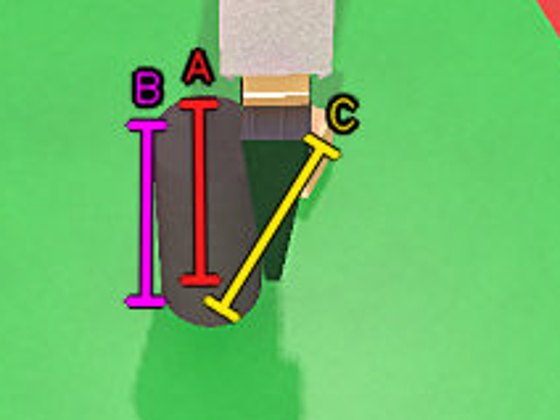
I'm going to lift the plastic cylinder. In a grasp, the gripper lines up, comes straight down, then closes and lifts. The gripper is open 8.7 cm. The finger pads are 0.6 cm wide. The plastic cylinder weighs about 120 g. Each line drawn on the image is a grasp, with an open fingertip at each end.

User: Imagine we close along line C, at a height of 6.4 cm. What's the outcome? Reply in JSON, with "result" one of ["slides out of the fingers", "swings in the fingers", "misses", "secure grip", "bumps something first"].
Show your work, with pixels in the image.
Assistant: Open fingertips: [221, 308] and [321, 146]
Way in: clear.
Between the pads: nothing. They close 0.6 cm to the side of it.
Answer: {"result": "misses"}
